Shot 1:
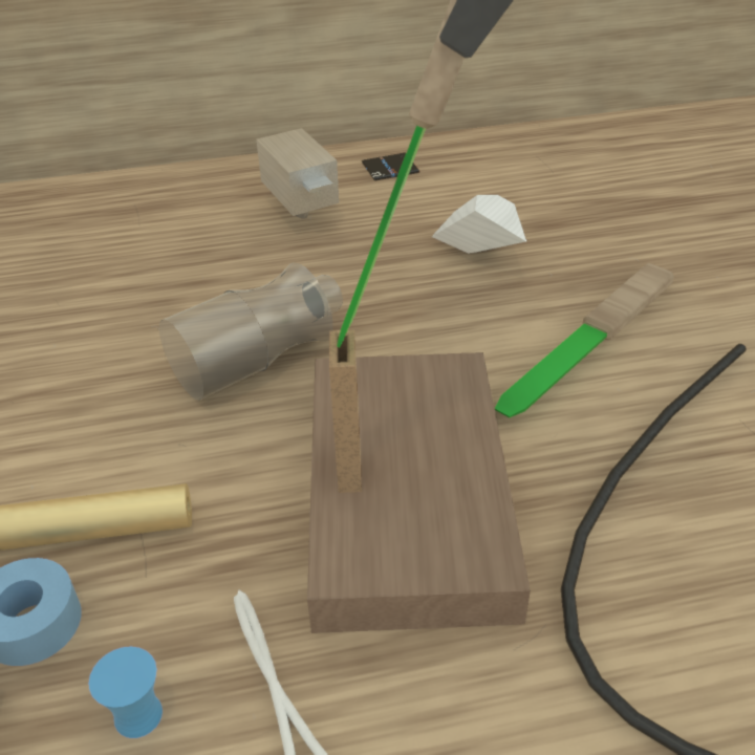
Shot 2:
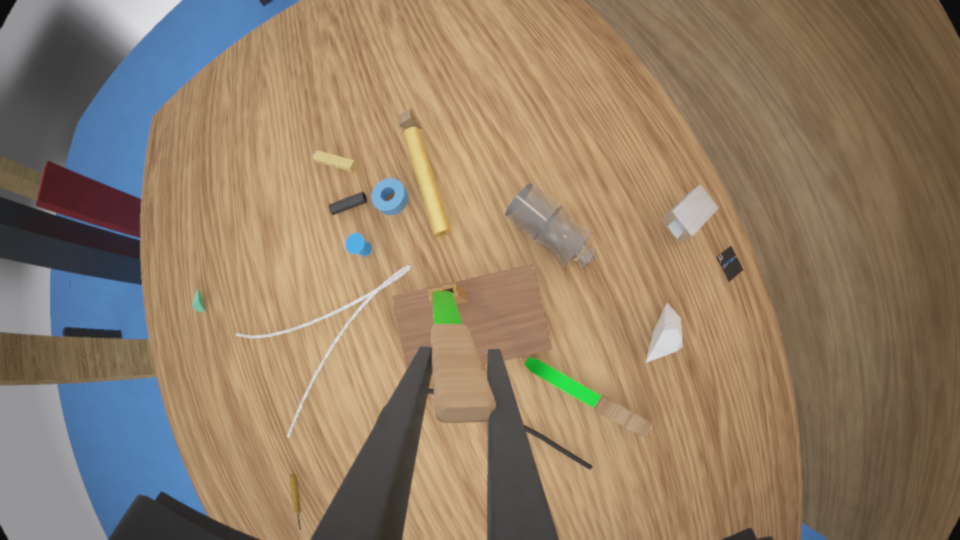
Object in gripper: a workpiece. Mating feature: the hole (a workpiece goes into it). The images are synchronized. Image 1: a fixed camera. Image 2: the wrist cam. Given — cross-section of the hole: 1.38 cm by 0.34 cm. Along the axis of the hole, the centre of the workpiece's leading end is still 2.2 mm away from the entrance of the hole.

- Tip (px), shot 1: [340, 342]
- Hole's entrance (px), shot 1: [342, 347]
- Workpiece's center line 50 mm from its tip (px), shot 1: [393, 200]
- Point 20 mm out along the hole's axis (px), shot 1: [339, 296]
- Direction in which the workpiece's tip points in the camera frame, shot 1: [-0.33, 0.81, 0.48]
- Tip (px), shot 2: [441, 291]
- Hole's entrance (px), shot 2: [442, 292]
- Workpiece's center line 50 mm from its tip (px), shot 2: [446, 314]
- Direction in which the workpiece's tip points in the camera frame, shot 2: [-0.15, -0.19, 0.97]
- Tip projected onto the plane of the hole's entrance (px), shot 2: [442, 291]
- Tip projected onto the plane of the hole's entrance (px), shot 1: [340, 347]
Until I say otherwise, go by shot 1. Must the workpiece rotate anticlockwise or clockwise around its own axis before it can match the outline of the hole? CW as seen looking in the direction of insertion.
Anticlockwise
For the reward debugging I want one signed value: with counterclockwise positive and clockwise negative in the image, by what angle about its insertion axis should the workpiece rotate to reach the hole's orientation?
14°
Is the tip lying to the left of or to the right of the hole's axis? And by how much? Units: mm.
Left, 0.5 mm
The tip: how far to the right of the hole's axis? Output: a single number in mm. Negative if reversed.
-0.5
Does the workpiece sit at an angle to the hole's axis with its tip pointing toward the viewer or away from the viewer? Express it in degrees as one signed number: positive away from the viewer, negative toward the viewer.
-9
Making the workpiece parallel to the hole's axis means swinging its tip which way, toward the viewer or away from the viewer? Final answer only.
Away
